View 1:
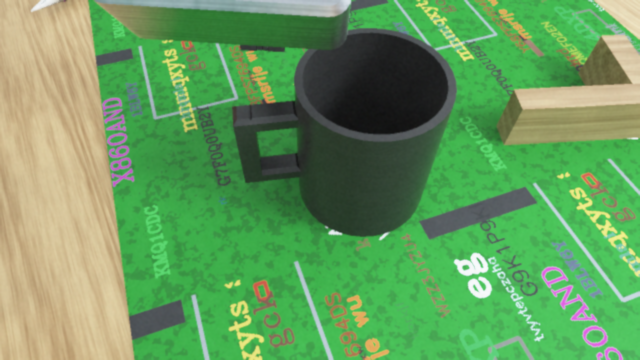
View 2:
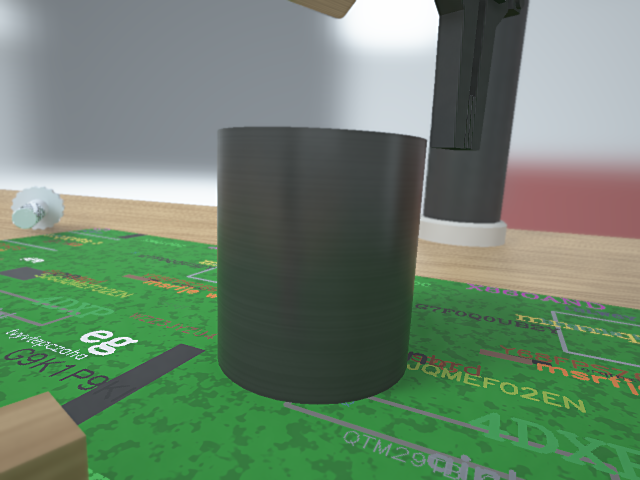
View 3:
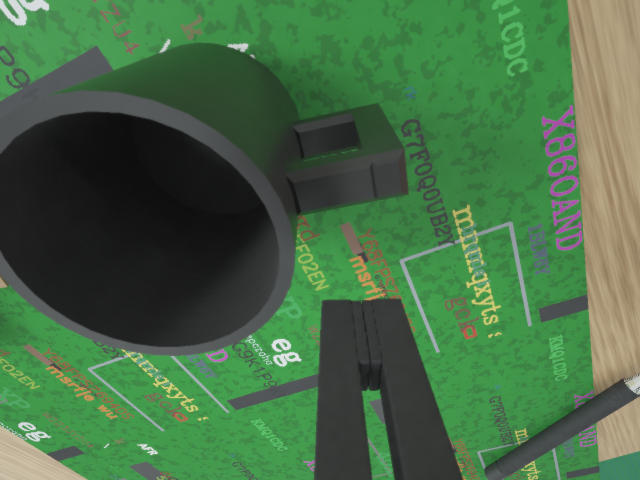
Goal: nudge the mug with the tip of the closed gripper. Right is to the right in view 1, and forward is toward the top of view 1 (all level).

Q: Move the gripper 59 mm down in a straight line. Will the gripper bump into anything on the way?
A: Yes
